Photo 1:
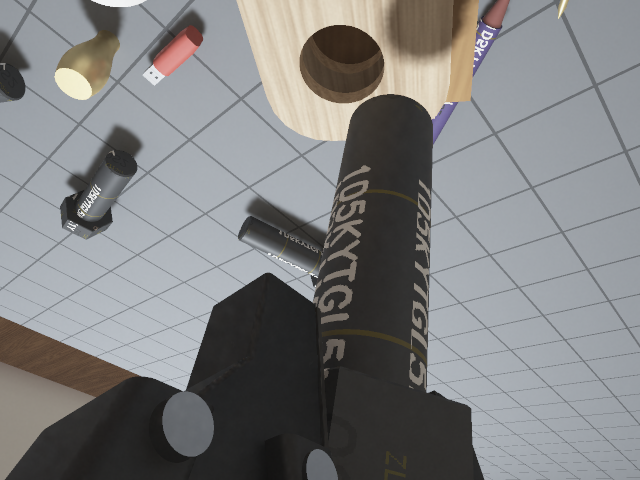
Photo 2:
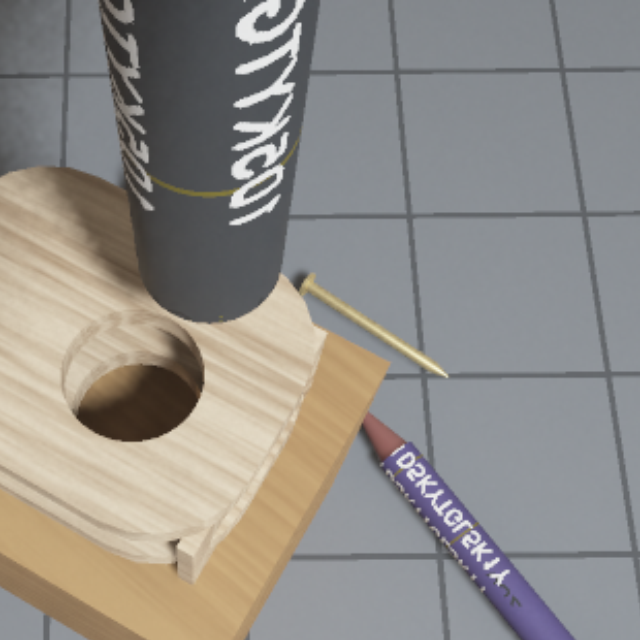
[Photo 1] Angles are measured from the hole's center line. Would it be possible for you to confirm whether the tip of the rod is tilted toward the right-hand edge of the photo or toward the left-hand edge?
It is tilted toward the right-hand edge.

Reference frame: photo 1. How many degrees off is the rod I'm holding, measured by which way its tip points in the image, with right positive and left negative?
2°

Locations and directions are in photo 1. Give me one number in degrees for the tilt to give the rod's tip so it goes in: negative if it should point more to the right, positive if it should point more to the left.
+2°

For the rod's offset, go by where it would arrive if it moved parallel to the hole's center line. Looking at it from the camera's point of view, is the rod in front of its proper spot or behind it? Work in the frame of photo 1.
behind

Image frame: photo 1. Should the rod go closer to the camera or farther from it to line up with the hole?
Closer

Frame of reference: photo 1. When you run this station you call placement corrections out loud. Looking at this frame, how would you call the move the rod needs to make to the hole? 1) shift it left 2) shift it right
1
